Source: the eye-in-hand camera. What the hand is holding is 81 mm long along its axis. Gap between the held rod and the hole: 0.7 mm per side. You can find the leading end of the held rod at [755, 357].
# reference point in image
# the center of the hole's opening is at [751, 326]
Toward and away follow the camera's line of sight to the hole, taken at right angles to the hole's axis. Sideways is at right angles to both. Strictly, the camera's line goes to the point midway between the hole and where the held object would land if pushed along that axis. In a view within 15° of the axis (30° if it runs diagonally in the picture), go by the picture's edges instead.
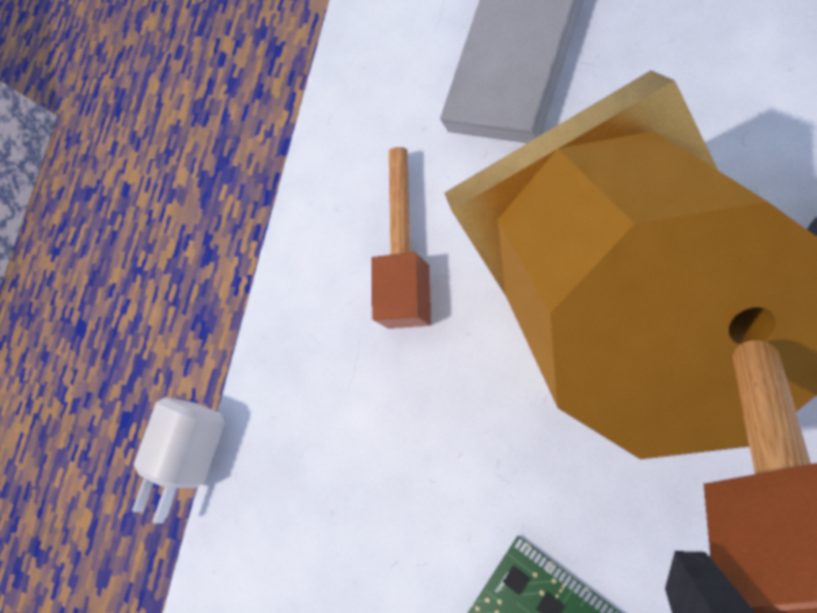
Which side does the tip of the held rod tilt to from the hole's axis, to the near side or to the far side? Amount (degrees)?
far side, 15°
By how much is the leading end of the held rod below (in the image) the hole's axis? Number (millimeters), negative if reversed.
+4.2
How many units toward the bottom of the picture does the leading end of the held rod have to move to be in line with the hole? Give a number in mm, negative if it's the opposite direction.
-4.2
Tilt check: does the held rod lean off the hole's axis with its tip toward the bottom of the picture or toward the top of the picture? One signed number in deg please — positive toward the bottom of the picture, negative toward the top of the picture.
-14
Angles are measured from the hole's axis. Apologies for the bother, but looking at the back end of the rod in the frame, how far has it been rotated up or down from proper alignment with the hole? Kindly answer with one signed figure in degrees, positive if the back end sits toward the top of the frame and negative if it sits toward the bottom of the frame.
-14°
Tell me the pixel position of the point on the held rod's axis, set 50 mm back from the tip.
[791, 506]
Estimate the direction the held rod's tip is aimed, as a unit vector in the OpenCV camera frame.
[0.42, -0.39, 0.82]
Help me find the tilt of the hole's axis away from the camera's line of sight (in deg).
40°
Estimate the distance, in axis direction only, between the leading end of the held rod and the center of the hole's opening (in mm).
7.8 mm
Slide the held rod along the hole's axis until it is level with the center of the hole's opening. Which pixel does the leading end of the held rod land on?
[738, 340]
